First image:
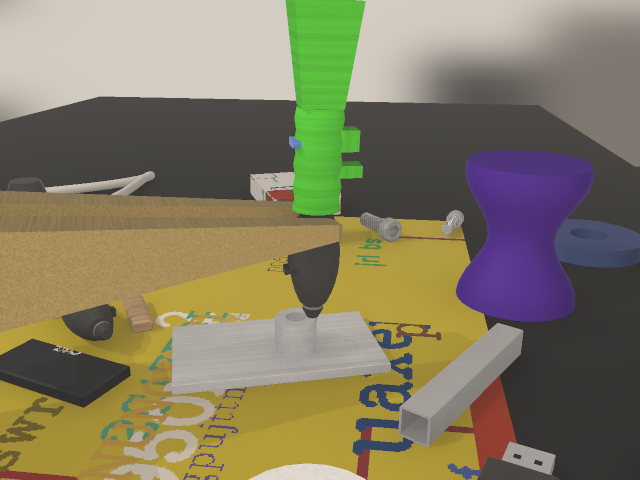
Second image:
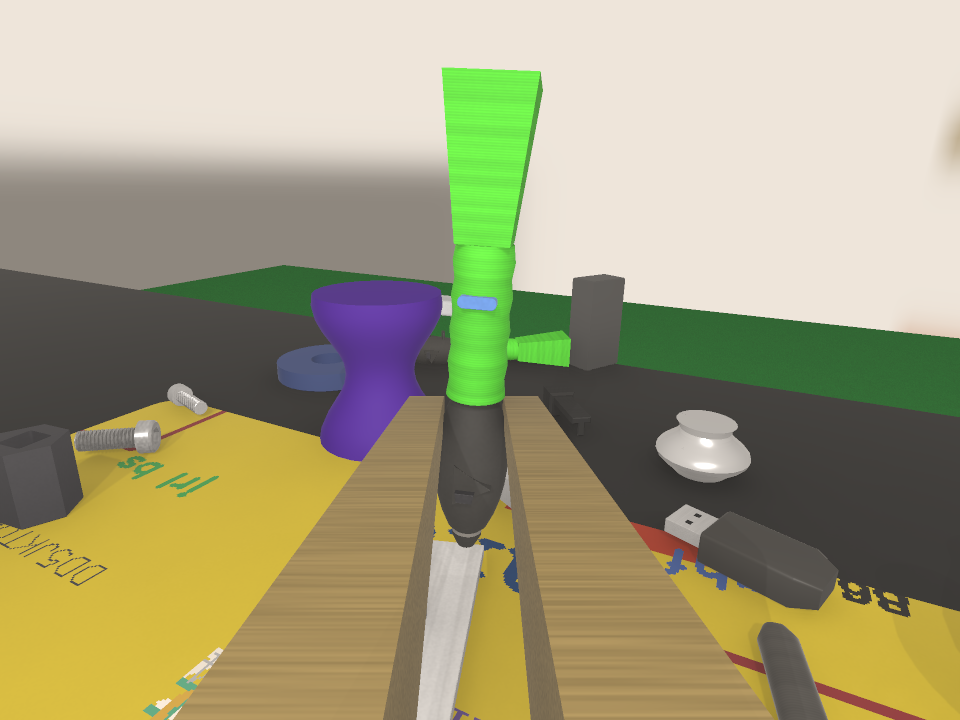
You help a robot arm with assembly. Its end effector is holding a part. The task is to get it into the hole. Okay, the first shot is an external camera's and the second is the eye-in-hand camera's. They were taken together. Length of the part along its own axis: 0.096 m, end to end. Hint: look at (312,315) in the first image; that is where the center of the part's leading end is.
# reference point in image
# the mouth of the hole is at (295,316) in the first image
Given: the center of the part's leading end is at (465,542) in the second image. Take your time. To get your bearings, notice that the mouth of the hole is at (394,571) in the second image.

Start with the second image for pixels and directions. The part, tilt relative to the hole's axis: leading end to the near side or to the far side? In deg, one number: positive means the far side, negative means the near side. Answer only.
-1
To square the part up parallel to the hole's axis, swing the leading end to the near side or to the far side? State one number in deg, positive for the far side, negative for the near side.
1
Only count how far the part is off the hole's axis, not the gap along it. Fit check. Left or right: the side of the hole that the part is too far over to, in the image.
Right
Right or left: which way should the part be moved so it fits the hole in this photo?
left
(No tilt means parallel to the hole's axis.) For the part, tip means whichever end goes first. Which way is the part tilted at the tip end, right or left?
Left
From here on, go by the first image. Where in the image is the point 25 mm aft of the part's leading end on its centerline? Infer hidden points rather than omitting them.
(315,243)
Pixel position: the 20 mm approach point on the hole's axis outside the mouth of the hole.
(295,263)
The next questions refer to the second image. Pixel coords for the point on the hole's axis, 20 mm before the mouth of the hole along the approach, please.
(392,495)
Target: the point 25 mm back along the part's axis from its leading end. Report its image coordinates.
(472,442)
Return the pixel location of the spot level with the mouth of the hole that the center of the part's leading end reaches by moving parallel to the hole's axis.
(465,571)
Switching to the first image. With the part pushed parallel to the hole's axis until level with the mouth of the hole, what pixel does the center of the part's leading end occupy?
(312,336)
